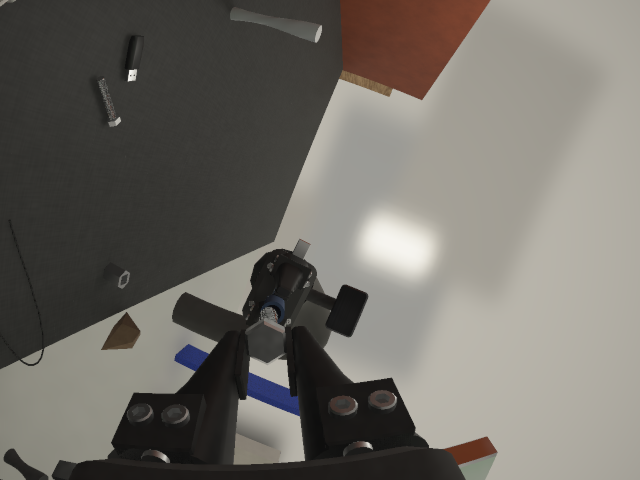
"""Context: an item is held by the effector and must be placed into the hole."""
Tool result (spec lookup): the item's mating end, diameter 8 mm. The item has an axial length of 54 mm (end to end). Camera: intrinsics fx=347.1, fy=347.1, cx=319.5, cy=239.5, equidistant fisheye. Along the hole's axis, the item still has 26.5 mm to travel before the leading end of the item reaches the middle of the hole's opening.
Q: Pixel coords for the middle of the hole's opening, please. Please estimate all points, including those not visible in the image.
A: (272, 313)
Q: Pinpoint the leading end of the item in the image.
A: (268, 315)
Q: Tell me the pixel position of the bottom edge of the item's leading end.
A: (268, 323)
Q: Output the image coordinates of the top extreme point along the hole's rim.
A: (272, 304)
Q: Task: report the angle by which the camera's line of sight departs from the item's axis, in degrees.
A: 10
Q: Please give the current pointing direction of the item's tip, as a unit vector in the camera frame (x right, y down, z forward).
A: [-0.13, 0.05, 0.99]
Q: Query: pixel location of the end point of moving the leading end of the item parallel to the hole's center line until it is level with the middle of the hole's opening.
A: (270, 307)
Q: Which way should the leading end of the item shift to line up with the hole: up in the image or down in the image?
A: down
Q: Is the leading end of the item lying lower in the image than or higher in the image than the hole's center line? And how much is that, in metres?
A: 0.0034 m higher
